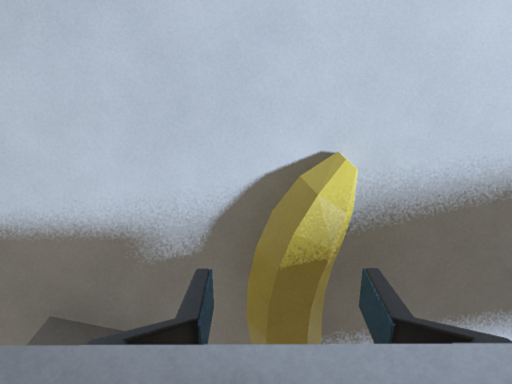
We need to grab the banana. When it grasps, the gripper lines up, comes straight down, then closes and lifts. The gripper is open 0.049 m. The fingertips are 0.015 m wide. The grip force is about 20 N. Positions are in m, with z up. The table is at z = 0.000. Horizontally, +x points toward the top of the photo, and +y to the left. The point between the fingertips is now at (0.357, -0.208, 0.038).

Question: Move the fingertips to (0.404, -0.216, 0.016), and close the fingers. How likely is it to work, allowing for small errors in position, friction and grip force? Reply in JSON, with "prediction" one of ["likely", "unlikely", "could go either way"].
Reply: {"prediction": "unlikely"}

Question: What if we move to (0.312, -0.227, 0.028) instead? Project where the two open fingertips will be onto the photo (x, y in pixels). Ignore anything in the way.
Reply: (266, 371) and (389, 371)

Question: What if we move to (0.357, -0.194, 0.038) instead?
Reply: (169, 288) and (316, 287)
